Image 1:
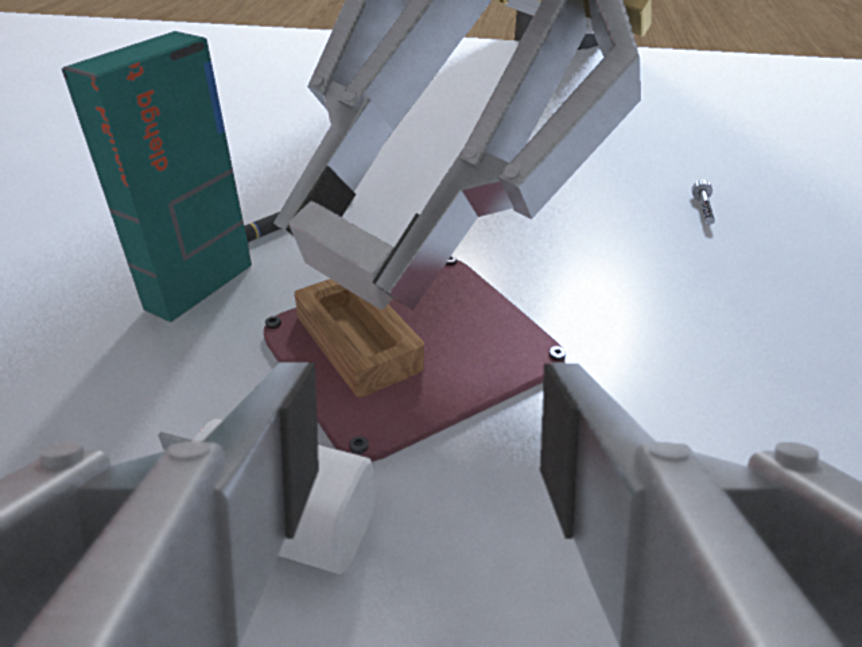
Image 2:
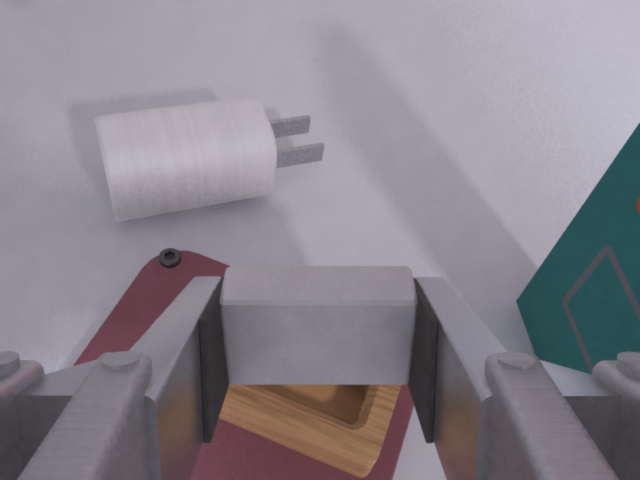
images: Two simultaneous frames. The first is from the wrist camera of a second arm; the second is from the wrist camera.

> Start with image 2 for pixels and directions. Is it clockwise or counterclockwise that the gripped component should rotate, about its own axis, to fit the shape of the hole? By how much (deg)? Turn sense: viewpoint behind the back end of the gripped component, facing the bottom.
20° clockwise
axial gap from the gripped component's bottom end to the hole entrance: 12.4 mm
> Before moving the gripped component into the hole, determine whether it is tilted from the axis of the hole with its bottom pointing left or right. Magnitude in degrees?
10° right
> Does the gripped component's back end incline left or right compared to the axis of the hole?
left
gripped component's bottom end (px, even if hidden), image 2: (318, 365)
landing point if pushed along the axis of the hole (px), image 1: (355, 303)
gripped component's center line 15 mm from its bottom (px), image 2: (318, 310)
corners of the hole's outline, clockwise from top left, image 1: (317, 295), (348, 284), (398, 340), (365, 353)
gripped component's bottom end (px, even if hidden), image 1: (353, 274)
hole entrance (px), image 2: (289, 367)
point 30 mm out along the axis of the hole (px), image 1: (350, 243)
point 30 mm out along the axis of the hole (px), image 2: (302, 296)
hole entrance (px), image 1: (356, 316)
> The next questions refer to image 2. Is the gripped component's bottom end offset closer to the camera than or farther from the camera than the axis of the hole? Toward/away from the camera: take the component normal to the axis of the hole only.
closer
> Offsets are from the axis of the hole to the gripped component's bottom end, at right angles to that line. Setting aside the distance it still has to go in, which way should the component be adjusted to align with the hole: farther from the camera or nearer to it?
Farther
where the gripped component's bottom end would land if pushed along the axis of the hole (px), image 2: (311, 390)
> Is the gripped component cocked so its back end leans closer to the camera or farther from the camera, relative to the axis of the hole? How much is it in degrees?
17° farther
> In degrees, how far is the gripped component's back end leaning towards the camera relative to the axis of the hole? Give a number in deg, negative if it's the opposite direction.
-17
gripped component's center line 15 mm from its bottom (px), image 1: (344, 247)
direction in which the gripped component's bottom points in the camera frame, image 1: [0.09, 0.53, 0.84]
